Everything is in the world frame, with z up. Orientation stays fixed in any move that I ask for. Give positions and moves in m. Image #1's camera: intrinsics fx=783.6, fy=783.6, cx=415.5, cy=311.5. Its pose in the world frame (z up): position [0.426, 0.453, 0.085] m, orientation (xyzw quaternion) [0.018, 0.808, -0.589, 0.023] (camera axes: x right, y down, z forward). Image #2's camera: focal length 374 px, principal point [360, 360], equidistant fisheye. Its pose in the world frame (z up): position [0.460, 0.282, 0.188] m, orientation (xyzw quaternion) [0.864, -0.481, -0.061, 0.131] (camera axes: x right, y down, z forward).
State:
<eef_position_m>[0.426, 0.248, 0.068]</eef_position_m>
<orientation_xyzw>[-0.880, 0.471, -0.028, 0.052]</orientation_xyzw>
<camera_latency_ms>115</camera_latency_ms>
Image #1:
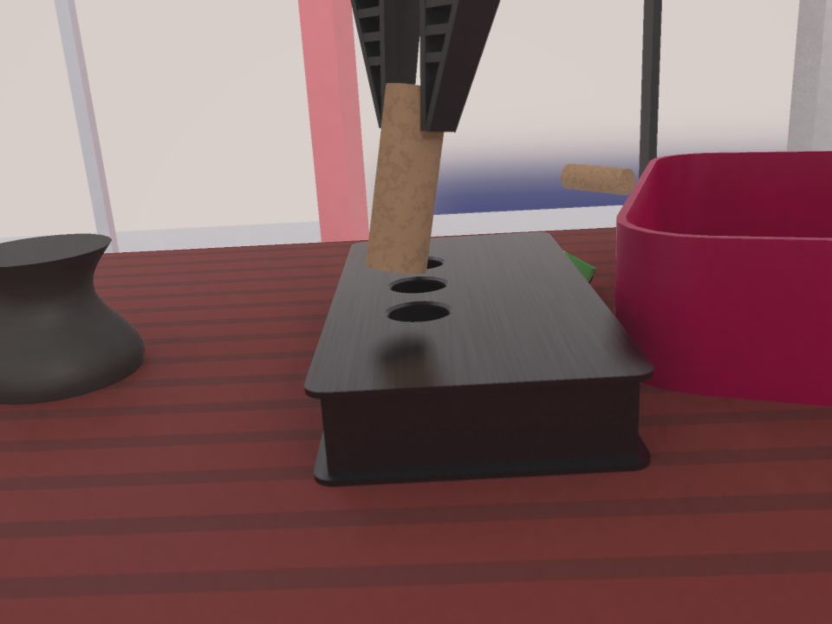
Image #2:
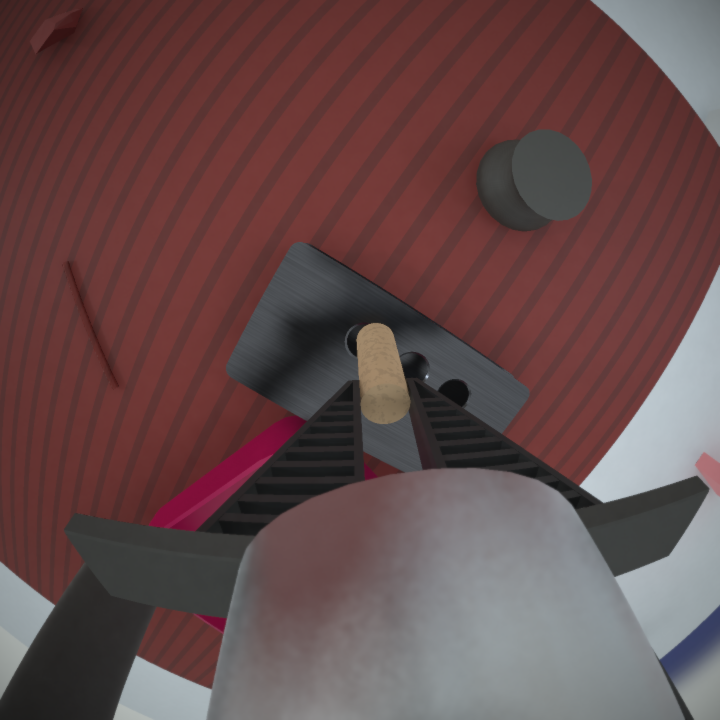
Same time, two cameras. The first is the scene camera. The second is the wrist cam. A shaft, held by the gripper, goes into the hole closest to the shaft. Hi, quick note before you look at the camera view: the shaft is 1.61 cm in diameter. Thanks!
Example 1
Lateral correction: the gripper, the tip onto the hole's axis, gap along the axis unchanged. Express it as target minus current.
[-0.005, 0.002, 0.000]
